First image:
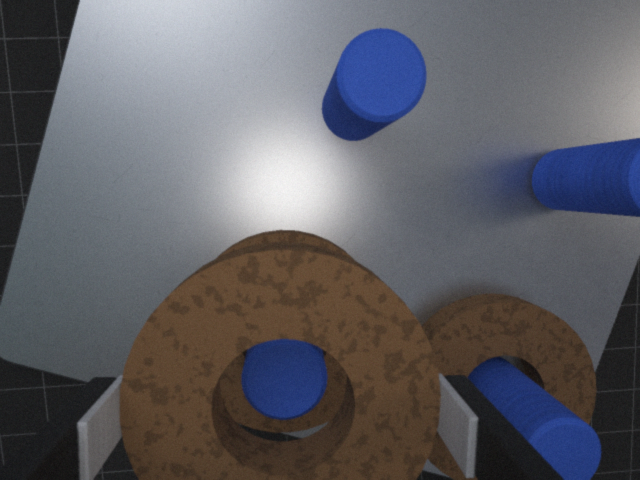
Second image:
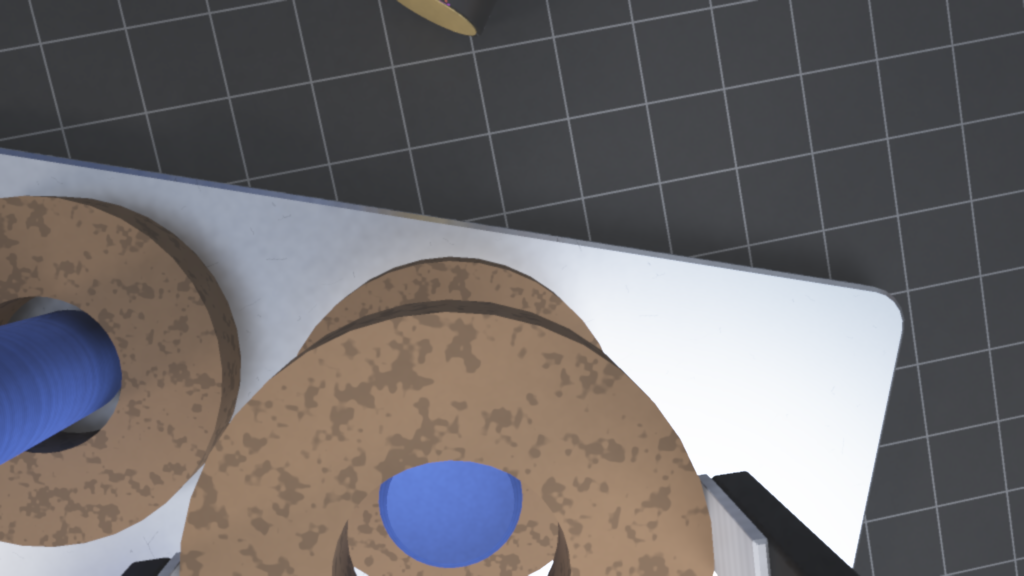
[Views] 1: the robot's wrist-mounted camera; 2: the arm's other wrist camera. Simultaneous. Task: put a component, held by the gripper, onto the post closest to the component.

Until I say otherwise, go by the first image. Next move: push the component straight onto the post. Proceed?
Yes. It's lined up and straight, so slide it straight on.
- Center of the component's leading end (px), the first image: (284, 381)
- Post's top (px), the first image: (284, 381)
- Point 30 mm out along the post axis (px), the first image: (284, 454)
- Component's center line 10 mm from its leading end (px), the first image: (284, 402)
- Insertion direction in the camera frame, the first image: [-0.07, -0.11, 0.99]
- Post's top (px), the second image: (450, 502)
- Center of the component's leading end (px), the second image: (453, 532)
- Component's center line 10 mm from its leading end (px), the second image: (452, 567)
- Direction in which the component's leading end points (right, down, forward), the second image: [-0.06, -0.10, 0.99]
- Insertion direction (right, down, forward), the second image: [-0.07, -0.11, 0.99]
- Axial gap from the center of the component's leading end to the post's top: 5.2 mm
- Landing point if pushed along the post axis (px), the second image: (454, 516)
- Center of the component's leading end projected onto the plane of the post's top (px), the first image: (284, 372)
